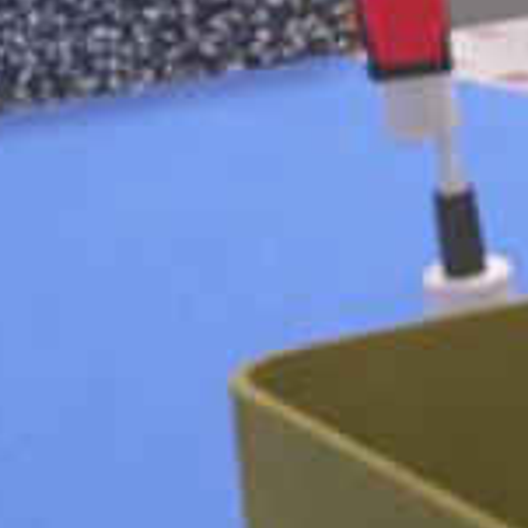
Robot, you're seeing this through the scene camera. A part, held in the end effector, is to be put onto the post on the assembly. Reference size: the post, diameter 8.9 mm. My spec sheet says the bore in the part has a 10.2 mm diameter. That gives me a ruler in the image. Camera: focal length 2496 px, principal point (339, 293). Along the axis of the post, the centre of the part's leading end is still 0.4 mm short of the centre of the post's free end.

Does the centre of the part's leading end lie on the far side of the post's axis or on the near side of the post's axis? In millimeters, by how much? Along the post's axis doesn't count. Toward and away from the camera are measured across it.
Hard to tell from this view: somewhere between 2 mm to the near side and 8 mm to the far side. I'd look again from closer, or from another side.

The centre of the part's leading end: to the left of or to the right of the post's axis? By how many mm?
left, 3 mm

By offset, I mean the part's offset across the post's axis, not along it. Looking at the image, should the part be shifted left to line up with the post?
No

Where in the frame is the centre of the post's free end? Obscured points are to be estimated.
(444, 133)

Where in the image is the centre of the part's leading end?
(425, 133)

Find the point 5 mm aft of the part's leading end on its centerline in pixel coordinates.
(420, 107)

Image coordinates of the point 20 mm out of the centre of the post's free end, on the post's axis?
(427, 27)

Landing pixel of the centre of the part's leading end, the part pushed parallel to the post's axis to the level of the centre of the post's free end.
(425, 134)
